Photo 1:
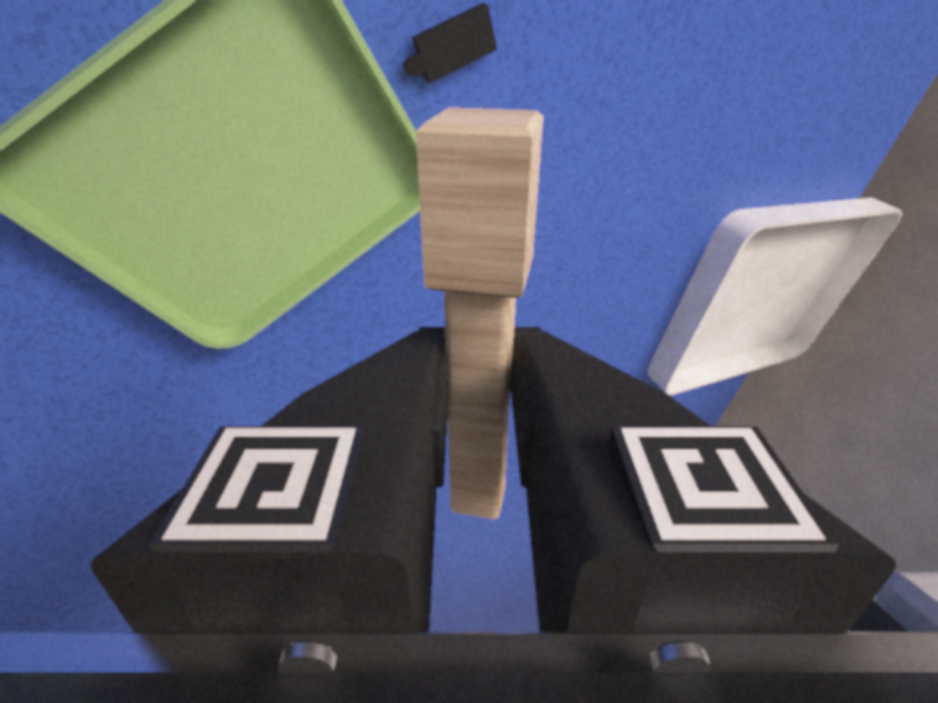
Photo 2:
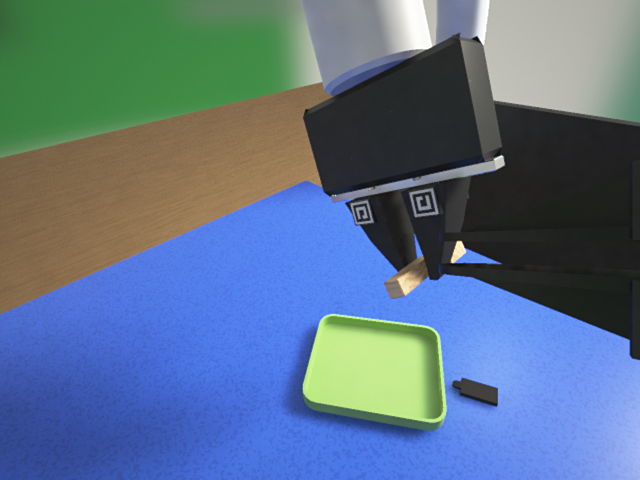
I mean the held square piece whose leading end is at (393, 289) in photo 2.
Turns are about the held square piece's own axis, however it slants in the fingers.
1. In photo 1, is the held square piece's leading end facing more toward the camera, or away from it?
Away

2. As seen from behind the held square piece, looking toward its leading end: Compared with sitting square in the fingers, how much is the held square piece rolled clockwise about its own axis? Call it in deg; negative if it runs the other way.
11.9

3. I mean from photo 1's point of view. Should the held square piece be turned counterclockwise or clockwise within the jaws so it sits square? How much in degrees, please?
11.9° counterclockwise

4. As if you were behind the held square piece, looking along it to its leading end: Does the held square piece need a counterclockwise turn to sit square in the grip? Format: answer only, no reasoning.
Yes
